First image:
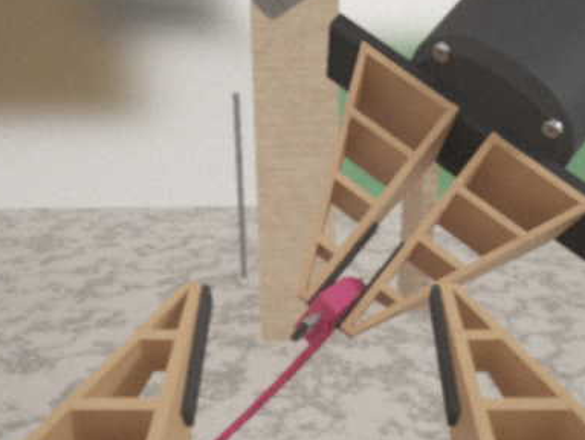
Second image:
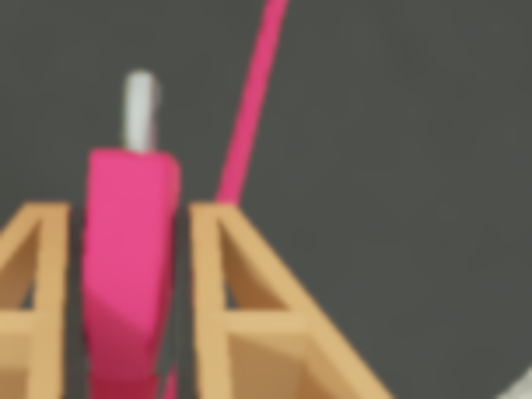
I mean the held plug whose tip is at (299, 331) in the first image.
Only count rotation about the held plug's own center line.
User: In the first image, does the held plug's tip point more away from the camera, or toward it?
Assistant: Toward
